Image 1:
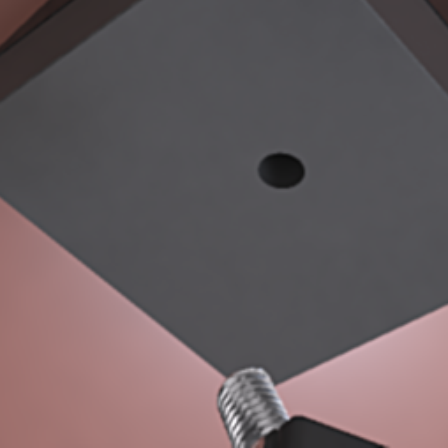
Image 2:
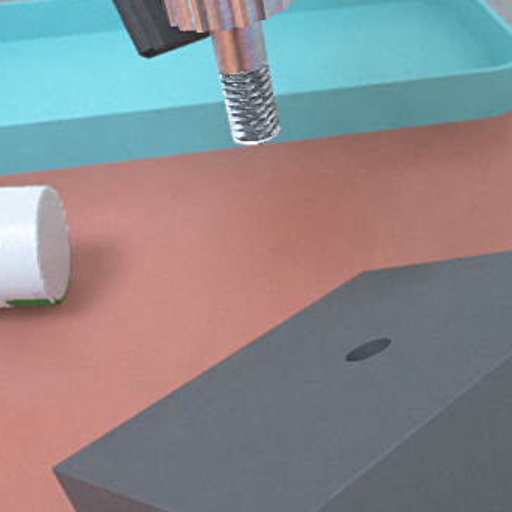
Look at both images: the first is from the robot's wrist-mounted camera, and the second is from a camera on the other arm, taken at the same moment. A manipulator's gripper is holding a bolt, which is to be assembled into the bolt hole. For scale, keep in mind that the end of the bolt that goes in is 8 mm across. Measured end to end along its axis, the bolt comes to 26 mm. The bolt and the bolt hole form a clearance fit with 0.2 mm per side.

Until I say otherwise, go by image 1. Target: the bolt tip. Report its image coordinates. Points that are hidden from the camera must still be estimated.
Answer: (243, 392)
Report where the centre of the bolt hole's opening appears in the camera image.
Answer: (281, 171)
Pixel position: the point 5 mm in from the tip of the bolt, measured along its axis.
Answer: (255, 418)
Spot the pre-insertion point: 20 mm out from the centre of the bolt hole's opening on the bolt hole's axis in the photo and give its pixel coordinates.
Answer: (271, 260)
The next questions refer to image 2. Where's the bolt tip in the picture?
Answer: (256, 134)
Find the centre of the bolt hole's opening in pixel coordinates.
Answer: (368, 349)
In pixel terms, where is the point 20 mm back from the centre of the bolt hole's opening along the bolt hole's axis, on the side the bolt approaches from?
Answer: (321, 243)
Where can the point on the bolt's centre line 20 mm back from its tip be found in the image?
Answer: (231, 8)
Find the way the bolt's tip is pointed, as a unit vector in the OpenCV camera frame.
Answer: [0.15, 0.74, 0.66]
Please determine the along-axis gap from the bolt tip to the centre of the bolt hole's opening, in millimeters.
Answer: 40.0 mm
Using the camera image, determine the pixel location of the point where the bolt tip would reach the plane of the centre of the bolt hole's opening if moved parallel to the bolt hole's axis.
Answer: (352, 352)
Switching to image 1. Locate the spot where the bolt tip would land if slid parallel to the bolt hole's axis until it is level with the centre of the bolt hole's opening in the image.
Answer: (270, 182)
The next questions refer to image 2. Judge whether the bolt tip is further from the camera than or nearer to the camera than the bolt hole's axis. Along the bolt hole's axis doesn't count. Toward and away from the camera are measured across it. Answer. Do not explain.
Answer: further
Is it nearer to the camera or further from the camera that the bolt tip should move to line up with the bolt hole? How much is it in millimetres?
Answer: nearer, 2.2 mm
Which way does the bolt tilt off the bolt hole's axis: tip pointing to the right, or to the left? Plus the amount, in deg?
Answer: left, 12°
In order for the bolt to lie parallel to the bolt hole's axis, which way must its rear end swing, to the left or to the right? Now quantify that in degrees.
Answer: left, 12°
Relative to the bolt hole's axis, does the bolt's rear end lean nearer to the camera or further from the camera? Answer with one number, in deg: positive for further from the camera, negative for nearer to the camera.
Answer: -26
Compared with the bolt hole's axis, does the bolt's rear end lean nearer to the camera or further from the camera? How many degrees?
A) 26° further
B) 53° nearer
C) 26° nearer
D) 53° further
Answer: C
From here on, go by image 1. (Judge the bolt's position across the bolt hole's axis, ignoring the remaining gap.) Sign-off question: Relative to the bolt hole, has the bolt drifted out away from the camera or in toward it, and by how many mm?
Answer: Out away from the camera, 2.9 mm
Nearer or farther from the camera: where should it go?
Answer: nearer
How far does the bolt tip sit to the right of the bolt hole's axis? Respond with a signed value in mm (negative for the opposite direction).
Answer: -1.7
